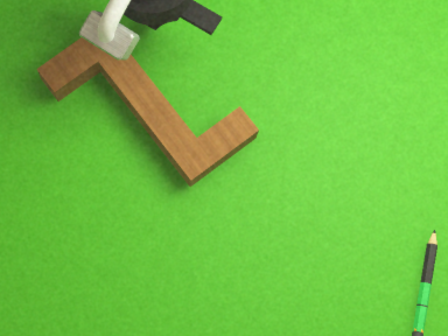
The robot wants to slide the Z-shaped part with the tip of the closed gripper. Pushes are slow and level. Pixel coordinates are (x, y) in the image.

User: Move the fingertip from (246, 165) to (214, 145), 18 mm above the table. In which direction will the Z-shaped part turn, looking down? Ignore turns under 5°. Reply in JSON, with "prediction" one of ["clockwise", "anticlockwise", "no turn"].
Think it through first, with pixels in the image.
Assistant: In the image, it goes mostly left.
The center of mass is at (147, 104).
The push's line passes through the center of mass.
Pushing left, through the center of mass, slides it with almost no turn.
Answer: {"prediction": "no turn"}
